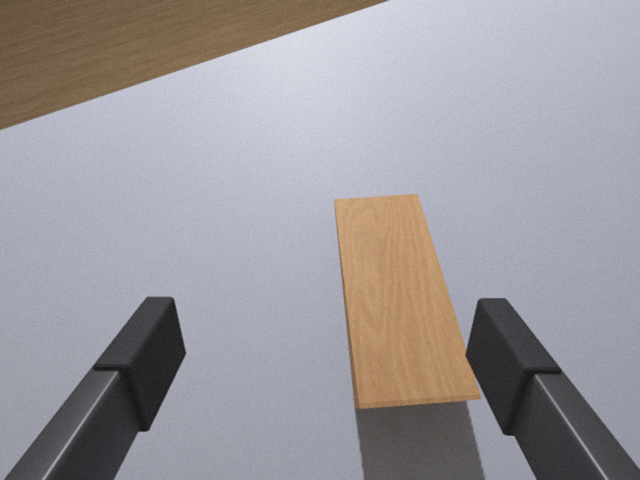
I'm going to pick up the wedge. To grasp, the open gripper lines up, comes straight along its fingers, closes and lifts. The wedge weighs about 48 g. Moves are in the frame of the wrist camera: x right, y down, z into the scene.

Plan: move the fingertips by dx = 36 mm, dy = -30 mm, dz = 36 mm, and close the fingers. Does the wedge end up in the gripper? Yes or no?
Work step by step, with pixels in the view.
Open fingertips: (296, 236) and (519, 237)
Their height above the table: 43 mm
Way in: clear.
Between the pads: nothing. They close 22 mm to the side of it.
Answer: No

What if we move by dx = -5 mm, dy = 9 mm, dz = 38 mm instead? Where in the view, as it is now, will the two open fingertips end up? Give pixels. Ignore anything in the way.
(202, 326) and (421, 327)

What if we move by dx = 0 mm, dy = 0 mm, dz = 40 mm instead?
(216, 304) and (432, 305)

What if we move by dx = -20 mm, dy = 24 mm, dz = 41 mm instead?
(171, 358) and (386, 360)

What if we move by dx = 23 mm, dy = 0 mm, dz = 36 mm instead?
(266, 306) and (488, 307)

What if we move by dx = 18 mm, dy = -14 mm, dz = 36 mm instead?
(255, 274) and (477, 275)

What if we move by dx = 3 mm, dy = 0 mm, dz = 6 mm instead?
(197, 322) and (472, 324)

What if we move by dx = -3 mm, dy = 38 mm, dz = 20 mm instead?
(195, 412) and (441, 414)
